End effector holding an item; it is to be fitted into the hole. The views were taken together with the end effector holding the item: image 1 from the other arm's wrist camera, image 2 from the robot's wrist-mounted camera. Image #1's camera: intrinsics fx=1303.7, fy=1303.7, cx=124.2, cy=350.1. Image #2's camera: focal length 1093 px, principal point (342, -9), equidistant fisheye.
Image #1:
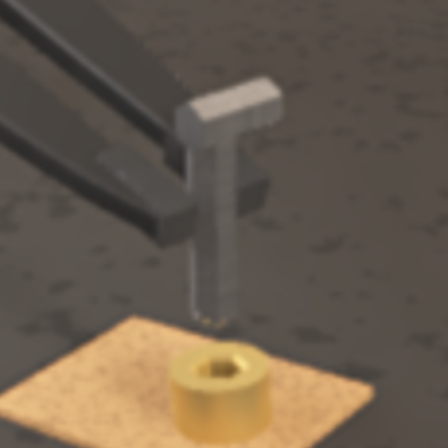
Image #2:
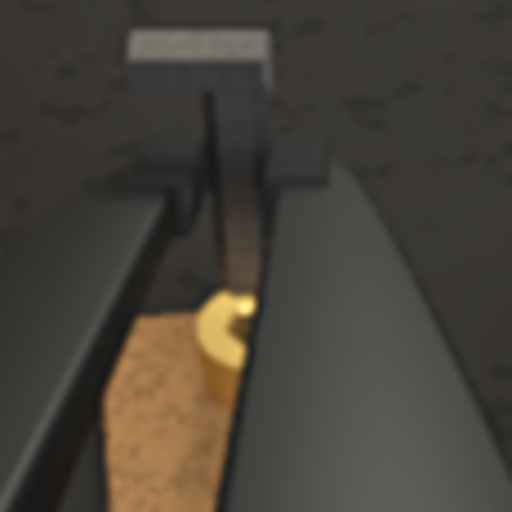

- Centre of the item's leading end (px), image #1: (214, 315)
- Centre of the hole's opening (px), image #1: (218, 366)
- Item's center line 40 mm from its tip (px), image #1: (210, 131)
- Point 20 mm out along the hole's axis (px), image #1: (212, 279)
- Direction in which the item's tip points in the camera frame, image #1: [0.05, 0.87, 0.49]
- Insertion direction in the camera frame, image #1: [0.10, 0.88, 0.46]
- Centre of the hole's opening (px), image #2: (258, 325)
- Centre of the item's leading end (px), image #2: (248, 284)
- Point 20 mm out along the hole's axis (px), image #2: (252, 238)
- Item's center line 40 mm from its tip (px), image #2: (234, 73)
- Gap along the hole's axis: 11.1 mm
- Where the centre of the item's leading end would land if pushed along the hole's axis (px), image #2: (252, 331)
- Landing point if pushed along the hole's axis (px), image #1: (217, 362)

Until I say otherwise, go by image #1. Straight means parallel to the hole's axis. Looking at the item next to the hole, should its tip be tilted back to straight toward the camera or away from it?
Its tip should be tilted back toward the camera.

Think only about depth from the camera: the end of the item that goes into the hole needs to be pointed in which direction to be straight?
Toward the camera

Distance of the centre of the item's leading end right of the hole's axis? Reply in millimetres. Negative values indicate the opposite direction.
-0.2

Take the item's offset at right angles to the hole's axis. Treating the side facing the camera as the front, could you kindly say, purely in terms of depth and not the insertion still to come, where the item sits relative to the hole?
Behind it

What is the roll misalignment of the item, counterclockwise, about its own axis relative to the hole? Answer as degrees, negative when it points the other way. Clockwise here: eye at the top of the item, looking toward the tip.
-11

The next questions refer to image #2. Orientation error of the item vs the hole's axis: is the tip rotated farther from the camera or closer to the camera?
Closer

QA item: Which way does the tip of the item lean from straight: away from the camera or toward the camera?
The tip leans 3° toward the camera.
